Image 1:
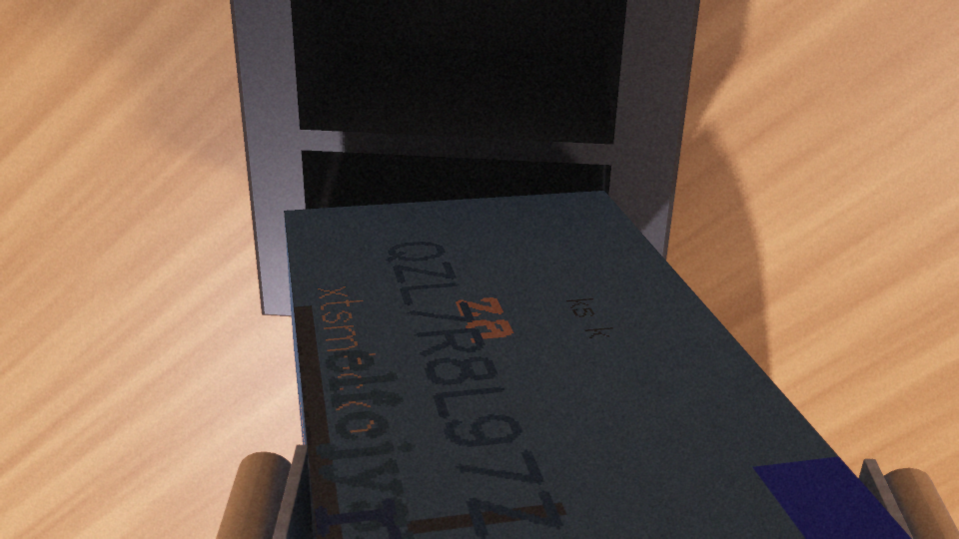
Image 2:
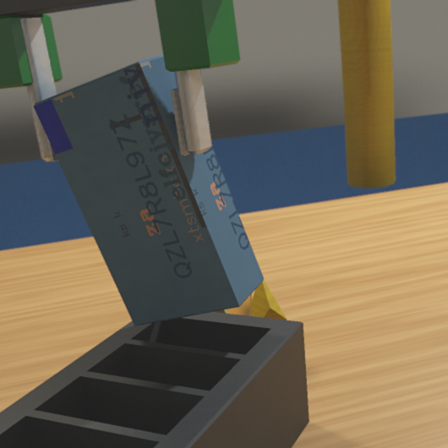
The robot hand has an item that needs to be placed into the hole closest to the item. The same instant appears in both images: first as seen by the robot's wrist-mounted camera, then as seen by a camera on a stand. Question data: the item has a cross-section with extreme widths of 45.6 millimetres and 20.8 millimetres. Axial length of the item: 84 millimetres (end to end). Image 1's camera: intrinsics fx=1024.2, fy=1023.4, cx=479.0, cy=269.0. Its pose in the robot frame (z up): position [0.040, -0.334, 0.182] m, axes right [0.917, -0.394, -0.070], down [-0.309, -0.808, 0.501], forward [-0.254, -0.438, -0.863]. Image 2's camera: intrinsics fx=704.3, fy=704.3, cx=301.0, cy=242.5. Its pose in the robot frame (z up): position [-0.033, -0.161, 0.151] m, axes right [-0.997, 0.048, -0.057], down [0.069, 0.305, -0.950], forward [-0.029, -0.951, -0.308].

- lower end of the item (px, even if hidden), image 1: x=447, y=265
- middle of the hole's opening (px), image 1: x=454, y=221
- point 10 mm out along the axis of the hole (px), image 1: x=448, y=253
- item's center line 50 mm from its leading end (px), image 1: x=535, y=470
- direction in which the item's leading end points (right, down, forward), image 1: [-0.21, -0.42, 0.88]
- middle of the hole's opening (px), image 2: x=201, y=333
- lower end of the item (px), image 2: x=199, y=303
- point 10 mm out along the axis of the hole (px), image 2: x=198, y=308
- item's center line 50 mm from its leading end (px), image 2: x=144, y=174
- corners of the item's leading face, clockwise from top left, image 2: x=137, y=325, x=165, y=301, x=262, y=282, x=239, y=307
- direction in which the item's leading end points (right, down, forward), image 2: [0.34, 0.90, 0.27]
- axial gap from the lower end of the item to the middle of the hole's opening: 11.2 mm
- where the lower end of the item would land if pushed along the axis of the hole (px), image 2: x=202, y=332
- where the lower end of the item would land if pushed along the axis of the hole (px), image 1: x=454, y=229

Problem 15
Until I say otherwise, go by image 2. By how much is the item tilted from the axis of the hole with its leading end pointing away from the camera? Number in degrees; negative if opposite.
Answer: -4

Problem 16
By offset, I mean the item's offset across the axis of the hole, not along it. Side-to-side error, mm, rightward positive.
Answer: 0.7 mm

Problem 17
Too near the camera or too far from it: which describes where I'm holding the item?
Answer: Too far from it.

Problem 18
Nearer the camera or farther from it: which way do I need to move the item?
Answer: Nearer the camera.

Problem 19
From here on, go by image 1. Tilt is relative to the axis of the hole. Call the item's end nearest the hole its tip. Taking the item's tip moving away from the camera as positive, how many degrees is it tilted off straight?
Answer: 7°
